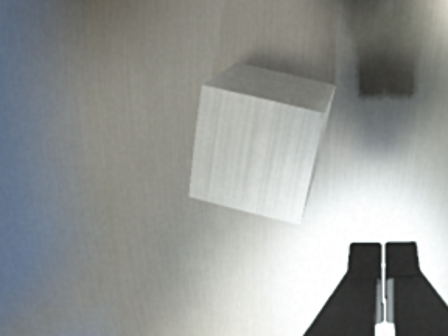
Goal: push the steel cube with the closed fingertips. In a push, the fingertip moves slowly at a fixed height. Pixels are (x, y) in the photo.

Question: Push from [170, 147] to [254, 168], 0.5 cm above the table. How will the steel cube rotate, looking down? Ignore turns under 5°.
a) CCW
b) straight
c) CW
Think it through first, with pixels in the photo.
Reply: In the photo, it goes mostly right.
The center of mass is at [265, 137]. Projected to the push's height, it's at [272, 126].
The push's line passes below the center of mass.
Pushing right, below the center of mass, turns it counterclockwise.
Answer: a
